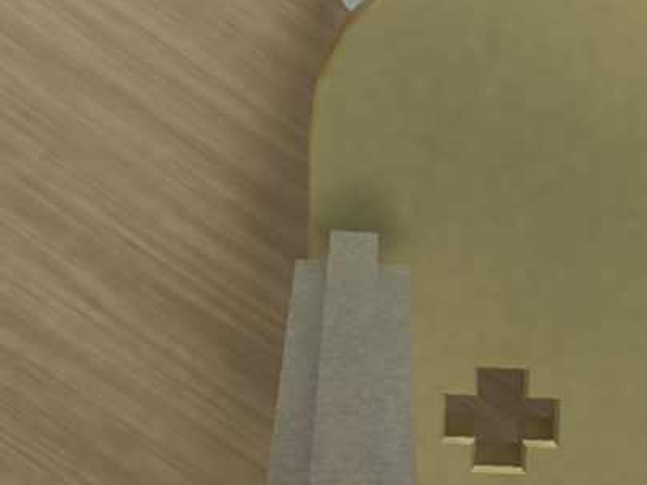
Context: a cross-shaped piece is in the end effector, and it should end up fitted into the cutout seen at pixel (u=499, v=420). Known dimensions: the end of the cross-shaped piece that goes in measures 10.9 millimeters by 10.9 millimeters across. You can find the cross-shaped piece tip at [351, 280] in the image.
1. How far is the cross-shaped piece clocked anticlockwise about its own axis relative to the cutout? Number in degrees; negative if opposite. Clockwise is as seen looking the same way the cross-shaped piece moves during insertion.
-2.1
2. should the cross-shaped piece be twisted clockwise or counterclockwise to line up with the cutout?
counterclockwise
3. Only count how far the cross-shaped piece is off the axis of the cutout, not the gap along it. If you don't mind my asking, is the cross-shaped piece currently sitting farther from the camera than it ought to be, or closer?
closer
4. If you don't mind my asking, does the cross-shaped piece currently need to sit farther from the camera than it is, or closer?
farther
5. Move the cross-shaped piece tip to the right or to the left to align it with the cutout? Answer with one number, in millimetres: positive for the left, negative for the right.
-13.9
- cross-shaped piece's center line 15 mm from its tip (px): [347, 364]
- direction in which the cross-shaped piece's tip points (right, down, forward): [0.08, -0.23, 0.97]
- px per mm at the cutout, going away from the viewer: 8.7
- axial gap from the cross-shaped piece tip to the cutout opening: 4.8 mm
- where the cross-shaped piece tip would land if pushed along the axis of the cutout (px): [353, 257]
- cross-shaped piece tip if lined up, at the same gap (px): [503, 449]
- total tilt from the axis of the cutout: 0.0 deg
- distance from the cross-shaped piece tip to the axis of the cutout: 23.3 mm
